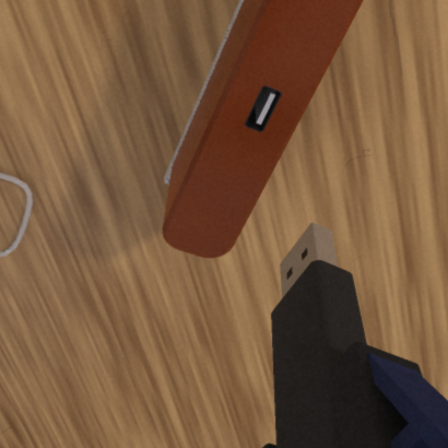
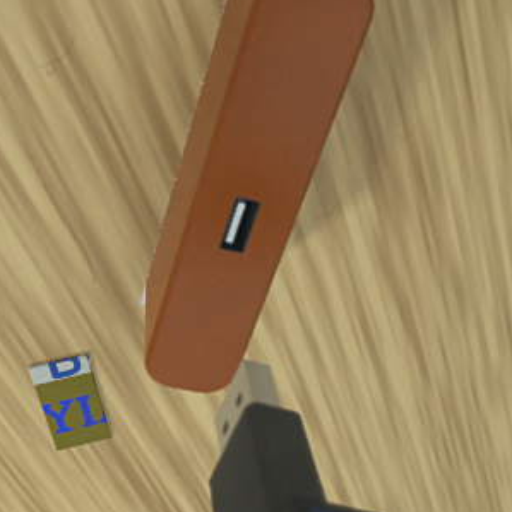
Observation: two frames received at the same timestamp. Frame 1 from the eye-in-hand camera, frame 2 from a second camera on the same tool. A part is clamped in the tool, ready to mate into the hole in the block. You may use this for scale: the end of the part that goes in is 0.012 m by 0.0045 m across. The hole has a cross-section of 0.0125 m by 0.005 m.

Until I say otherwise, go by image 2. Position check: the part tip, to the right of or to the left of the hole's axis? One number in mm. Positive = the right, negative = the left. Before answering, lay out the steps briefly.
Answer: Leading end at (241, 392), hole at (239, 225)
Gap along the axis ≈ 55.6 mm
Pushed straight in, it lands at (214, 220)
Its miss has a component of 23.4 px to the left
Scale that way ≈ 4.68 px/mm
Offset = 23.4 / 4.68 = 5.0 mm
Answer: -5.0
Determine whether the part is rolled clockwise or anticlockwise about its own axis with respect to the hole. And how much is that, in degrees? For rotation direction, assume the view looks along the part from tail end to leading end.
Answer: clockwise, 5°
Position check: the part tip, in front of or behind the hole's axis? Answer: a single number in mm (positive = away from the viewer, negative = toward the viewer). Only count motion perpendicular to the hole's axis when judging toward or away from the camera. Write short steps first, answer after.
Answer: Image 2: leading end at (241, 392), hole at (239, 225)
Image 1: leading end at (305, 247), hole at (262, 109)
Let g be the gap along the axis, d the offset away from image 2's camera, and s the offset to the right in image 2
s ≈ -5.0 mm
In image 2 it looks 24.5 mm out along the axis: 0.48 g + 0.88 d + 0.03 s = 24.5
In image 1 it looks 27.0 mm out along the axis: 0.44 g - 0.9 d - 0.07 s = 27.0
Solving: g = 55.7 mm, d = -2.4 mm
Answer: -2.4
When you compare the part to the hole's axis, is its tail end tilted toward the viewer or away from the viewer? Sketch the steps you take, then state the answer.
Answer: If it were straight, the part would be seen about 41° from end-on
It's seen about 39° from end-on
Its tail end leans 41 - 39 = 2° toward the viewer, so its leading end points away from the viewer
Answer: toward
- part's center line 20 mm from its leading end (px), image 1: (315, 330)
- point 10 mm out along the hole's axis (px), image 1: (264, 126)
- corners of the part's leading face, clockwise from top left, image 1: (311, 221), (332, 230), (299, 272), (279, 263)
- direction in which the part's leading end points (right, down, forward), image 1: [0.00, -0.53, 0.85]
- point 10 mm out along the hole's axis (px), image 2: (244, 248)
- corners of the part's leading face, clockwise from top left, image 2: (242, 357), (270, 364), (240, 425), (213, 419)
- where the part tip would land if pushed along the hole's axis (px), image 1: (281, 116)
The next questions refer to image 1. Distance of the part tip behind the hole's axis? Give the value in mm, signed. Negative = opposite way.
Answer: 3.0
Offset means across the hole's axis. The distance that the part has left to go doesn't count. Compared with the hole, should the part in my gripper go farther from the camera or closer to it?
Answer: It should go closer to the camera.
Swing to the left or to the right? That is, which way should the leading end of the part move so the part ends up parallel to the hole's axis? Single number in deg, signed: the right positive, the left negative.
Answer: -2
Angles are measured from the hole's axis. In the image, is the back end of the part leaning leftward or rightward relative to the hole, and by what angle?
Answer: Leftward, 2°
